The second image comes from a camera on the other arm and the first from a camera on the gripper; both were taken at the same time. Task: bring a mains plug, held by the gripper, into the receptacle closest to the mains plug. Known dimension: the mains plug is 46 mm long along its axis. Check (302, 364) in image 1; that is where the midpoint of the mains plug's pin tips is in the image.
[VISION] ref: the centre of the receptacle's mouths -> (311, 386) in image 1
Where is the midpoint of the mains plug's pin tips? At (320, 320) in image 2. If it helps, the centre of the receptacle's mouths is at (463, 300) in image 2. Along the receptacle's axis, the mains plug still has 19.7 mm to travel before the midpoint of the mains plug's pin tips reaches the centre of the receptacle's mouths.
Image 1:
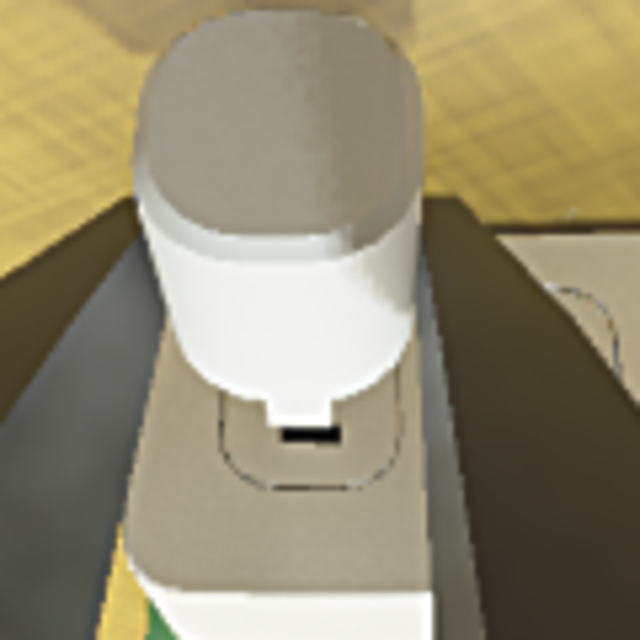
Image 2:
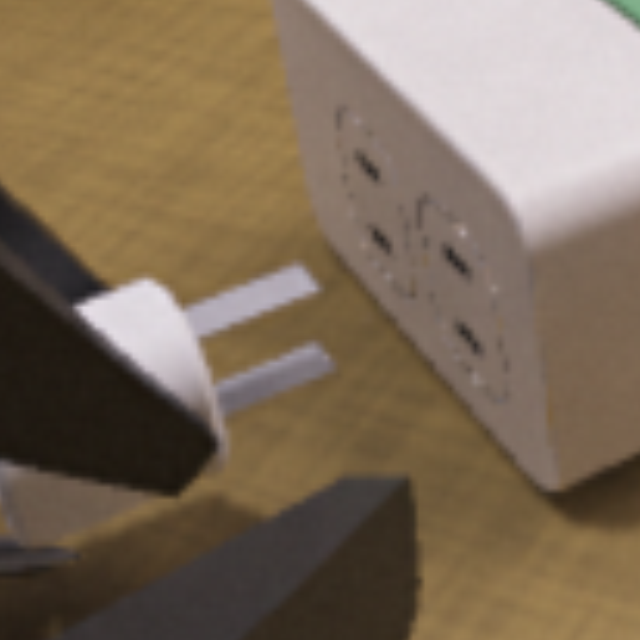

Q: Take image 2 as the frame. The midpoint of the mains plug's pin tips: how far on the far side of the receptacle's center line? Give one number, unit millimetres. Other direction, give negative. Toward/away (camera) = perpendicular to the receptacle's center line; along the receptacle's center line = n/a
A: -3.6
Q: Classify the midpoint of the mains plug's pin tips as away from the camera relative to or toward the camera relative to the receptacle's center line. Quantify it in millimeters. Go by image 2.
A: 3.6 mm toward
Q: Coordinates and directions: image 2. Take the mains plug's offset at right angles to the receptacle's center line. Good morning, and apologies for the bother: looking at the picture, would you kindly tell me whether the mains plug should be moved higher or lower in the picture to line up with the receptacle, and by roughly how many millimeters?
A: Lower, by 4.6 mm
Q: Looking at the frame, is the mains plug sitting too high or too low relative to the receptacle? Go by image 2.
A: Too high
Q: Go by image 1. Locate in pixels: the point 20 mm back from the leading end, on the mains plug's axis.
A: (293, 277)
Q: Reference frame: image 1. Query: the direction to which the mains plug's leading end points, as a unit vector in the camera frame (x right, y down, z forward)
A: [0.00, 0.65, 0.76]
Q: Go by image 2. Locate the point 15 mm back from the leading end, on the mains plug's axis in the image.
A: (212, 364)
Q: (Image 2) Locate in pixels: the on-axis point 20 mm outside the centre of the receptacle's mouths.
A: (326, 358)
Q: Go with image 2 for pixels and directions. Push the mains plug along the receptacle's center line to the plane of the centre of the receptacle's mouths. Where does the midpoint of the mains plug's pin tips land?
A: (457, 264)
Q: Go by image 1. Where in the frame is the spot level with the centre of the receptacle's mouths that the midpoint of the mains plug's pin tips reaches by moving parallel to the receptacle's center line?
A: (310, 430)
